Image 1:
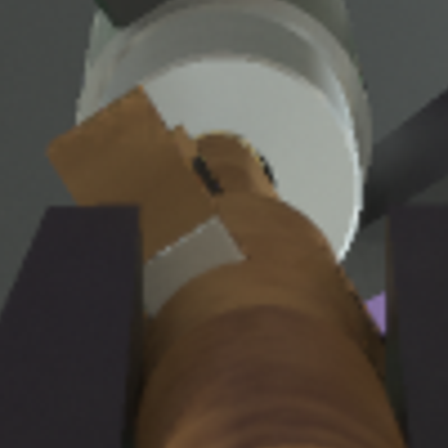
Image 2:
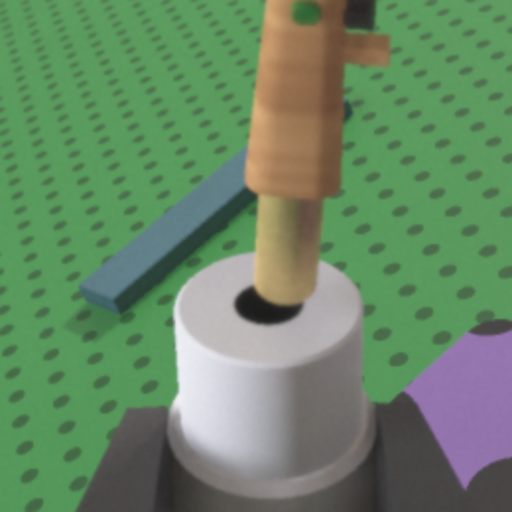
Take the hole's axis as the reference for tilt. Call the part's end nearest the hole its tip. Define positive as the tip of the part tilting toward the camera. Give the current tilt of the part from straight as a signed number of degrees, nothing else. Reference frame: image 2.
-5
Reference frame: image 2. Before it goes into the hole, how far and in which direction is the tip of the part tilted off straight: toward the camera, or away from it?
5° away from the camera
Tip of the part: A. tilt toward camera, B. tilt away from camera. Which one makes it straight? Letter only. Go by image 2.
A
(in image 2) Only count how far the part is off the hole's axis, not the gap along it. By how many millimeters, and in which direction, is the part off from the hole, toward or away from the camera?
0.6 mm toward the camera
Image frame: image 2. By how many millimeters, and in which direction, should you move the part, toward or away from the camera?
0.6 mm away from the camera
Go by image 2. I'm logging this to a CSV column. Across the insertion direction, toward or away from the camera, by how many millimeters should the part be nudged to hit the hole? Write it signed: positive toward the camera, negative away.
-0.6
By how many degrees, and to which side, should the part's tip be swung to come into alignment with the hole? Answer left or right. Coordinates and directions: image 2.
4 degrees, right
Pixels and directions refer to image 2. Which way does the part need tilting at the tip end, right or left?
Right
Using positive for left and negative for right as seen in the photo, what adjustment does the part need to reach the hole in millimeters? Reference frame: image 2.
+1.7 mm
